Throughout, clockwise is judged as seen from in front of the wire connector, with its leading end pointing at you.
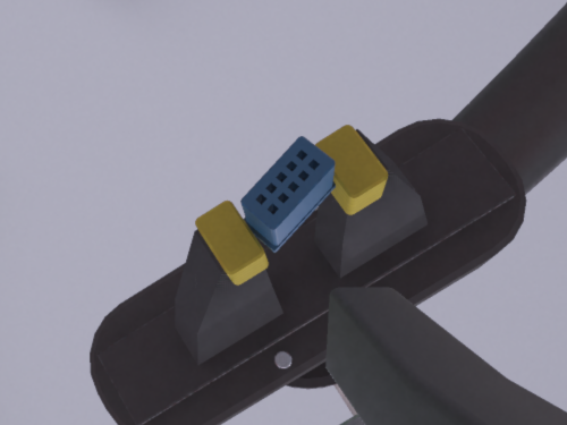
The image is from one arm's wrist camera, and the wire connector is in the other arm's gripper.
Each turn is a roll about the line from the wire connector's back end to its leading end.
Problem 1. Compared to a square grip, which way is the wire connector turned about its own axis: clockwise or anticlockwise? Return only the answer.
anticlockwise

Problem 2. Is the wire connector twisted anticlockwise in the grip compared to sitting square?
yes
